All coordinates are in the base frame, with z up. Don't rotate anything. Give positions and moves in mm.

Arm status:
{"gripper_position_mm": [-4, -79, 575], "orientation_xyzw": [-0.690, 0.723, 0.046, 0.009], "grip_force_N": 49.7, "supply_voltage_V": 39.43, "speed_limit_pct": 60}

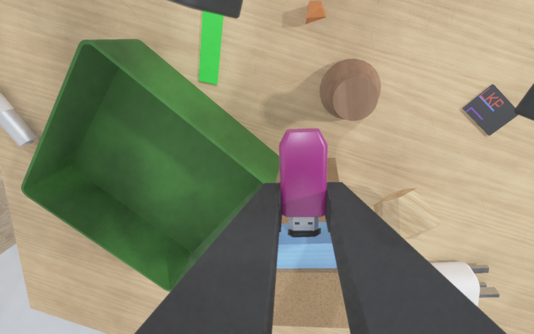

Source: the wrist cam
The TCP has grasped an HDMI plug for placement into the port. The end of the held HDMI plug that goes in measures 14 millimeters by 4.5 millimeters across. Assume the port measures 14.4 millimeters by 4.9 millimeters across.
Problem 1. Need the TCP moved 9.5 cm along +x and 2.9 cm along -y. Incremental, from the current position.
[95, -29, 0]
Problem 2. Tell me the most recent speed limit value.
60%
